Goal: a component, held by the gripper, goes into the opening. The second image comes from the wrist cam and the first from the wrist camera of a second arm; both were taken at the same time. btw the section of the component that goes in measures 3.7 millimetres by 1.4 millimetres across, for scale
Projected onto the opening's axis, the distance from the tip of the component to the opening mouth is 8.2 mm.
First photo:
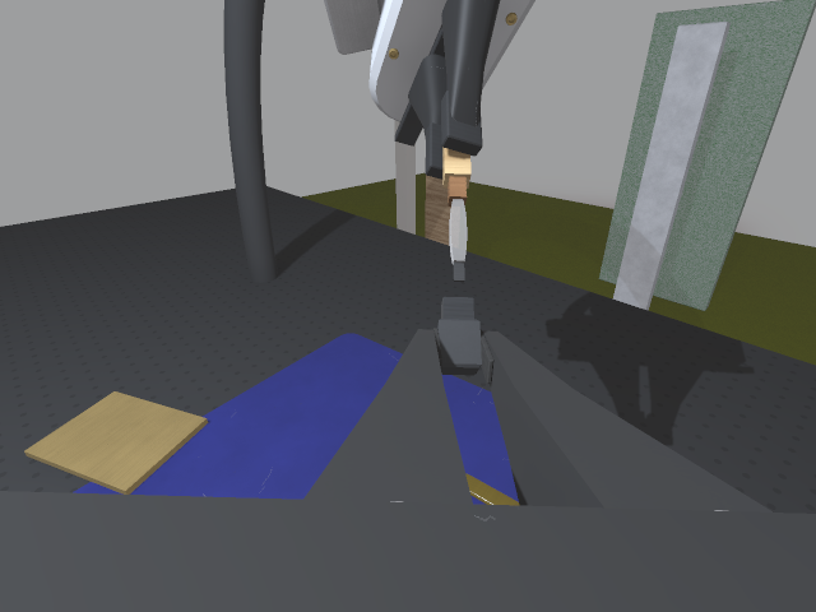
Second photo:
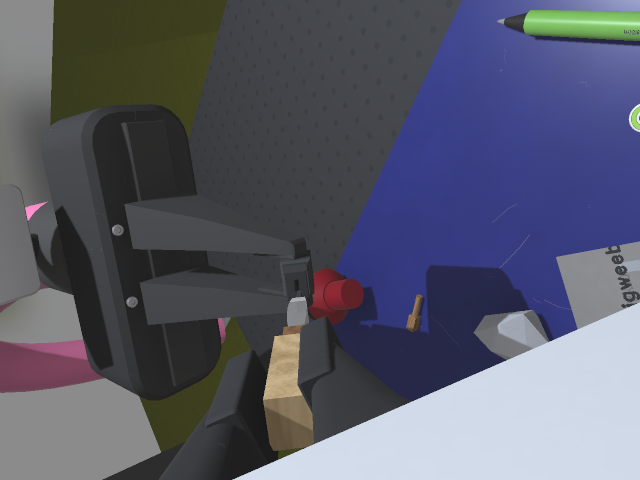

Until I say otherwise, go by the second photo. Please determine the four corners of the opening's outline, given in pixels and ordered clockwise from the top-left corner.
[293, 280], [298, 279], [299, 291], [294, 291]

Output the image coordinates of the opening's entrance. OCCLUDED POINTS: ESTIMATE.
[296, 285]

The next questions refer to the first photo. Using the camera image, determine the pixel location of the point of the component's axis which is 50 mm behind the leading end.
[456, 167]

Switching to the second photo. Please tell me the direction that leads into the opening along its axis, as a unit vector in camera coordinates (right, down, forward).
[-0.02, -0.20, 0.98]

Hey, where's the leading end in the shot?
[299, 296]

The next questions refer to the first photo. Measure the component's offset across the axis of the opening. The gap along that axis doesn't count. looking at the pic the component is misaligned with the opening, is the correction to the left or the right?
to the left

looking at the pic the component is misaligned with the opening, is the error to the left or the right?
to the right

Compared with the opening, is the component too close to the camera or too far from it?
Too far

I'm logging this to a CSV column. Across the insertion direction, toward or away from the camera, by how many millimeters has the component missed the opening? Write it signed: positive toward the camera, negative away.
-1.3

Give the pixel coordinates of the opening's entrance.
[456, 301]

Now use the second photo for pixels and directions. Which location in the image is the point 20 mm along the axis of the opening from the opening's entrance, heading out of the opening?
[294, 305]

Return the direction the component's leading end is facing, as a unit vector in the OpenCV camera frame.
[-0.02, -0.20, 0.98]

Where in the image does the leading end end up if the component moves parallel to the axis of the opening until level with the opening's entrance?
[300, 288]

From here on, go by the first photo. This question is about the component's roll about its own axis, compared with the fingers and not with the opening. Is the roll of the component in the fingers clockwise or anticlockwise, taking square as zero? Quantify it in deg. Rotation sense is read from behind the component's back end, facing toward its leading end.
Clockwise, 18.6 degrees

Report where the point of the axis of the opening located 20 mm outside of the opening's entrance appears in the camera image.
[455, 249]

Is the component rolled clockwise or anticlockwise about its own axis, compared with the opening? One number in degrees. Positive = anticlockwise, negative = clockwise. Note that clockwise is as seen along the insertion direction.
0.0

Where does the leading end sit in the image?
[459, 281]

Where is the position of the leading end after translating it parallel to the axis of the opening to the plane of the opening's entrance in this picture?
[459, 302]

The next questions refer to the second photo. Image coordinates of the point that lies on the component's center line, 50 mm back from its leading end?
[295, 367]
